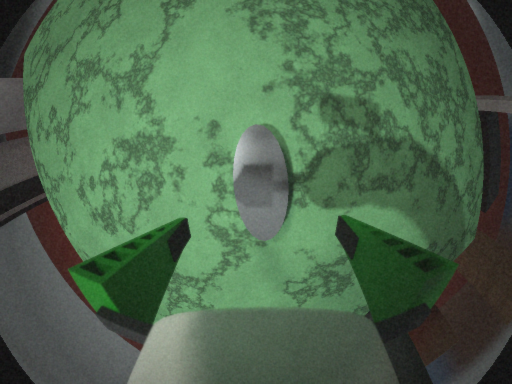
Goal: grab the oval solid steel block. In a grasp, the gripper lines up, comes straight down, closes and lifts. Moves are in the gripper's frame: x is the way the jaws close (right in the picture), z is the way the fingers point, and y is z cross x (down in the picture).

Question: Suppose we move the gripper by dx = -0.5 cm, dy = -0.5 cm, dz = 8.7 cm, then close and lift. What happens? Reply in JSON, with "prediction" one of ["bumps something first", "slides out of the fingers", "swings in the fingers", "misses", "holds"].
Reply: {"prediction": "holds"}
